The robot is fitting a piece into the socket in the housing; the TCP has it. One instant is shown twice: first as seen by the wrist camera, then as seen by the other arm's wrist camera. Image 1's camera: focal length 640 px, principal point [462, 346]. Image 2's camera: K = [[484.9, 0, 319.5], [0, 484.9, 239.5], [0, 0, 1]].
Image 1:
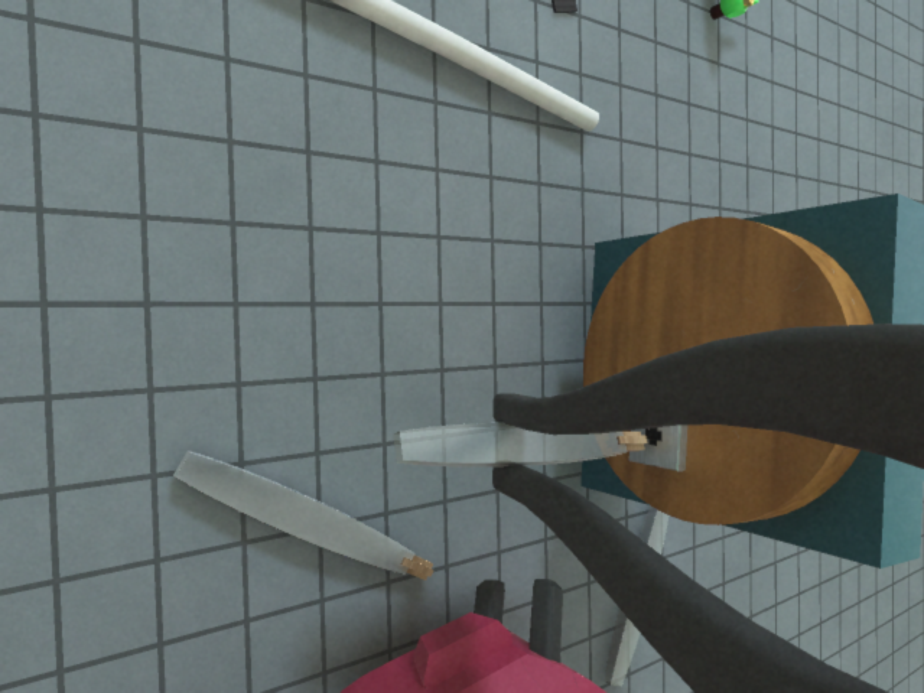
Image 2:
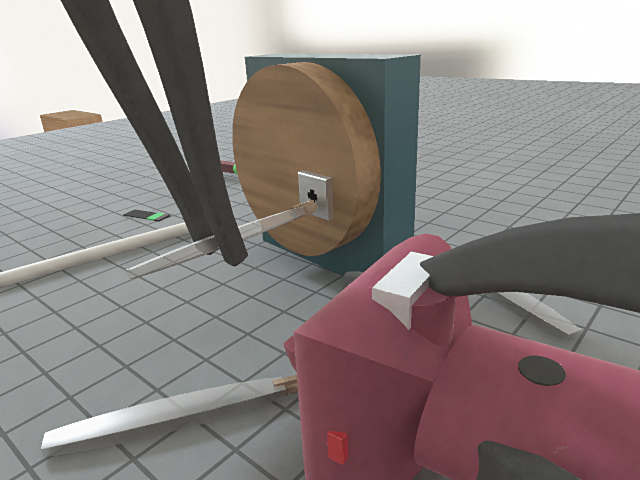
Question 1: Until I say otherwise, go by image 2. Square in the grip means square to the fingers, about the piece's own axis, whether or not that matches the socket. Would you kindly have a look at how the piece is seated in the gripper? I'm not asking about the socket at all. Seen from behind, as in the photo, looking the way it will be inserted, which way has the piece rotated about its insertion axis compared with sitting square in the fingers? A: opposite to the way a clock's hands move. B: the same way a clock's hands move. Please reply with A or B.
A

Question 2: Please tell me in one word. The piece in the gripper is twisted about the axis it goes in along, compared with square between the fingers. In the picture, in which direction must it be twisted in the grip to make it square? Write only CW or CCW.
CW

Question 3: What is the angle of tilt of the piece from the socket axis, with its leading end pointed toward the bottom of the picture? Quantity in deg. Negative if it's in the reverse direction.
-1

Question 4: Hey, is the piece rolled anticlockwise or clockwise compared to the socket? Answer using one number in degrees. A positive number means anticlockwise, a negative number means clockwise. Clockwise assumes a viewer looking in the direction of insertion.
22

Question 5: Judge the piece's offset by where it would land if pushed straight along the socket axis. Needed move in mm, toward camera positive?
-1 mm

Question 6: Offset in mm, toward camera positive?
1 mm

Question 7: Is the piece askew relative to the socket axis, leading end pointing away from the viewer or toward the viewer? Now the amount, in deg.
0°
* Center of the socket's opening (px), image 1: [653, 435]
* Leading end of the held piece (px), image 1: [640, 441]
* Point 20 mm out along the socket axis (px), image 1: [602, 435]
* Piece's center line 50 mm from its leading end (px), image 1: [496, 444]
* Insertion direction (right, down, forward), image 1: [0.83, 0.07, 0.56]
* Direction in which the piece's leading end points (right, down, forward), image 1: [0.83, 0.07, 0.55]
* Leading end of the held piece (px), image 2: [313, 206]
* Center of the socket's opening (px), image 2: [312, 196]
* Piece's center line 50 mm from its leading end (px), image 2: [205, 246]
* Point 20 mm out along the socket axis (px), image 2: [273, 209]
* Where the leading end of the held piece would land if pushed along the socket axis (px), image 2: [316, 205]
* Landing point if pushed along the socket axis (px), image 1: [643, 441]

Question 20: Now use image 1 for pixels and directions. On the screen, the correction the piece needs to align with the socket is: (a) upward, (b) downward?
(a) upward

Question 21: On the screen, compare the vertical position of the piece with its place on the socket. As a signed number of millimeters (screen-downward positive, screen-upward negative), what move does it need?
-2 mm
